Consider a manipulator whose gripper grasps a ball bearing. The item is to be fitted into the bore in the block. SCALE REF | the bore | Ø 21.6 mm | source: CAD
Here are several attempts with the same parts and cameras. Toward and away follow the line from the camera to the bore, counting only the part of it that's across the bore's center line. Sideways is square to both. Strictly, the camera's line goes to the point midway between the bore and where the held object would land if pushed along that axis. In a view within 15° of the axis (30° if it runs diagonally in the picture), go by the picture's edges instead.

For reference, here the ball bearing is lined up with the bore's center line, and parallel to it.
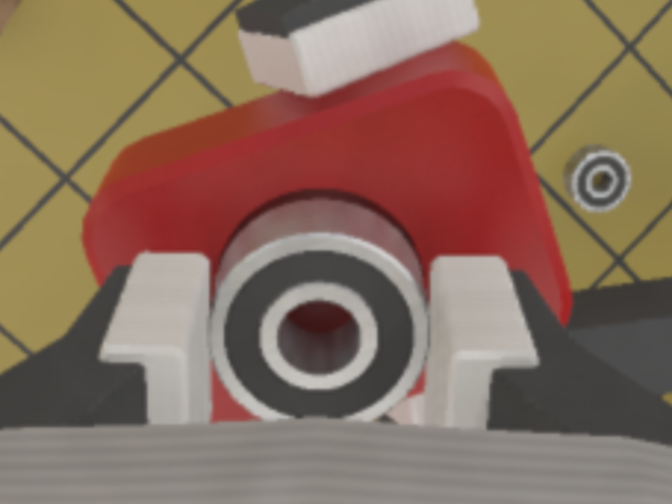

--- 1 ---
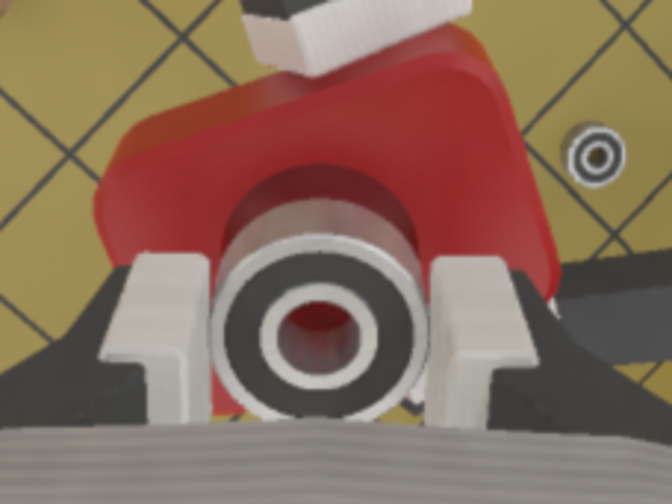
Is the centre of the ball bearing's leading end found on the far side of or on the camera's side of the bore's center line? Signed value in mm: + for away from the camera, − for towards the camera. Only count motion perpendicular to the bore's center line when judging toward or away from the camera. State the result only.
0.1

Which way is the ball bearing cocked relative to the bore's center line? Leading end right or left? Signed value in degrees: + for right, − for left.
0.0

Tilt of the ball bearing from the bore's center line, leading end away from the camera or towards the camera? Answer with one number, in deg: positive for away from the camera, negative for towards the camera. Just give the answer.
0.3

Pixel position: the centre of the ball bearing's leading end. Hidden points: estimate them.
(319, 296)

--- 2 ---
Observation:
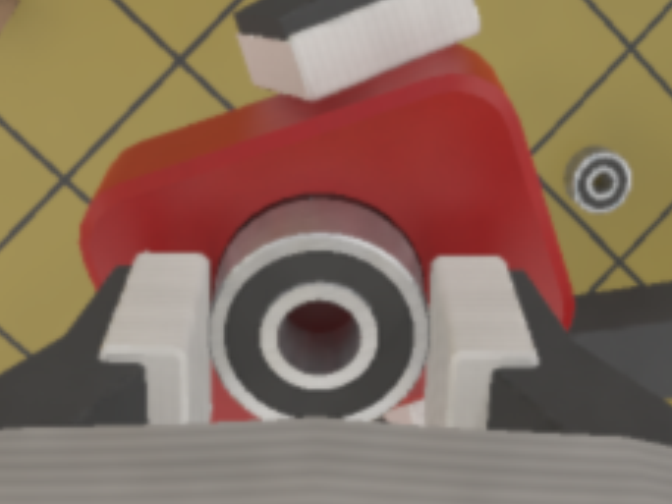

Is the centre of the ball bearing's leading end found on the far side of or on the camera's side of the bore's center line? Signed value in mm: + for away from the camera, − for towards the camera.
0.0

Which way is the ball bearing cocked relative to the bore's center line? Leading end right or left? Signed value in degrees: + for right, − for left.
-0.1

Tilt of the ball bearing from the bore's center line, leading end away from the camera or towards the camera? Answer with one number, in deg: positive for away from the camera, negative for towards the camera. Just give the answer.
-0.1

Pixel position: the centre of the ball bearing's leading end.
(319, 297)

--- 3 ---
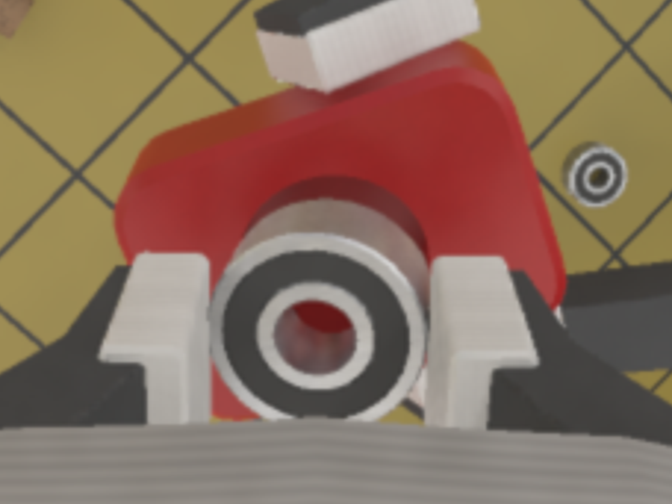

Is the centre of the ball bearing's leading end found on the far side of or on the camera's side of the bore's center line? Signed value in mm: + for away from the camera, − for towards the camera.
-2.3

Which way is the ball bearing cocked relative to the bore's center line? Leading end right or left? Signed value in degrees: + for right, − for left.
8.1

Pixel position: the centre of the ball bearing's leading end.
(329, 297)

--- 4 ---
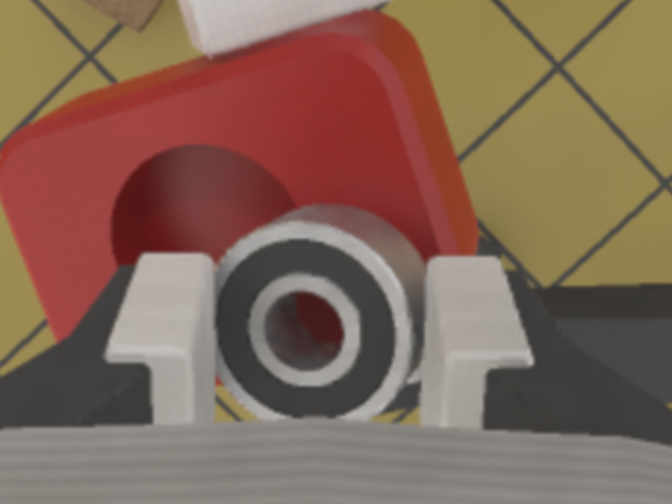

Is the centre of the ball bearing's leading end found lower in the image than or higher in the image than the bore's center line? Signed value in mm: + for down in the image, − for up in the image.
4.7

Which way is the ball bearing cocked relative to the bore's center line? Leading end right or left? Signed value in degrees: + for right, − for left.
5.6

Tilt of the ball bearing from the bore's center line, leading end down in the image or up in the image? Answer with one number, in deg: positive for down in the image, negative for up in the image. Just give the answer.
7.3

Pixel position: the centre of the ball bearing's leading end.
(333, 306)

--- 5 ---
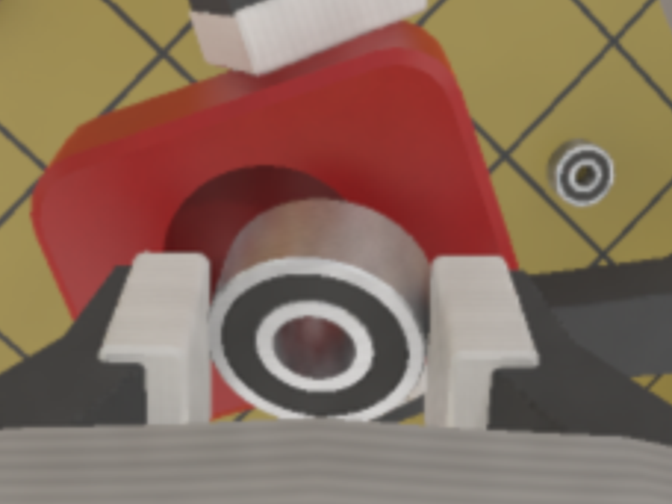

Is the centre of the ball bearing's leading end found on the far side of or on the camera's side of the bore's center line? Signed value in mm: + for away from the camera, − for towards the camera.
0.2

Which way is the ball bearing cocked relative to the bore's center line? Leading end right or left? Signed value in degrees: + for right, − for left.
7.3

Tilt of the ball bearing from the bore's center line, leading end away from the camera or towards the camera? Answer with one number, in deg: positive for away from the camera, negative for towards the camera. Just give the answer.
-15.6

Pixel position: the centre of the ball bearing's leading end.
(328, 286)

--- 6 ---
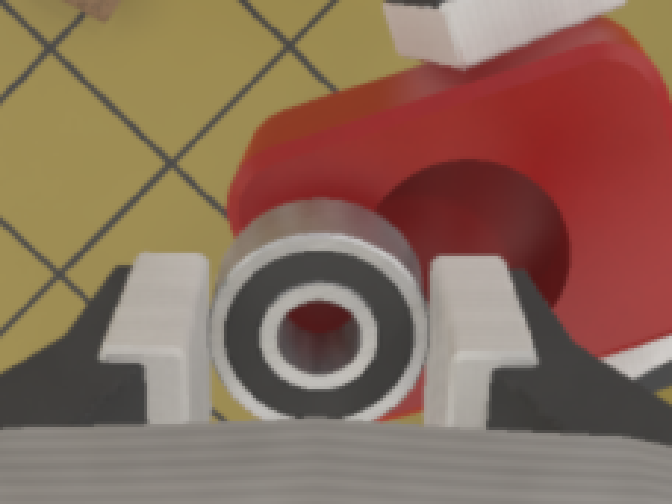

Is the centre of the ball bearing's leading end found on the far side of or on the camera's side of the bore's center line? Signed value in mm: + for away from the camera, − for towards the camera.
3.5

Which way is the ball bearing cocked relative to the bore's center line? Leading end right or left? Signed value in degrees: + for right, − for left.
-4.1

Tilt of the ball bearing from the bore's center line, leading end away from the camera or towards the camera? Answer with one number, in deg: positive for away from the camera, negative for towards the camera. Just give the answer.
0.3

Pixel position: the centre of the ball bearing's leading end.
(319, 297)

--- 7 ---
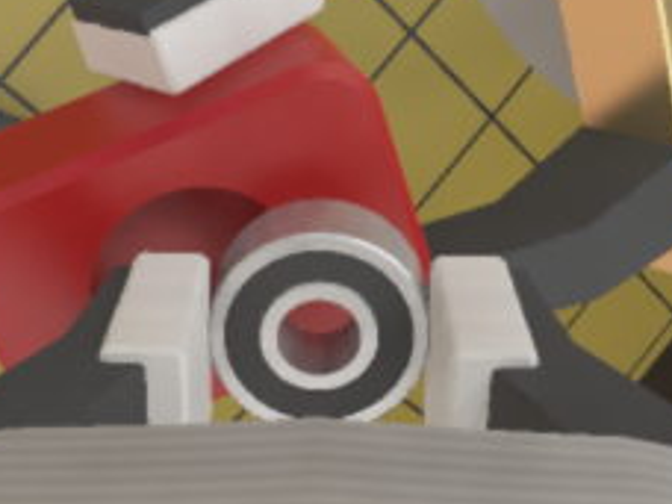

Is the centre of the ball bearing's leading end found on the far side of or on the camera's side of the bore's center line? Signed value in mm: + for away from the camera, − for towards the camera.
4.7

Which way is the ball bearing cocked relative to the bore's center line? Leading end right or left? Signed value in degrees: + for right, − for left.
13.3

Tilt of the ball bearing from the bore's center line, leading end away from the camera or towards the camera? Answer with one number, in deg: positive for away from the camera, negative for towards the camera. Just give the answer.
13.2

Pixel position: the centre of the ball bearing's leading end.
(319, 297)
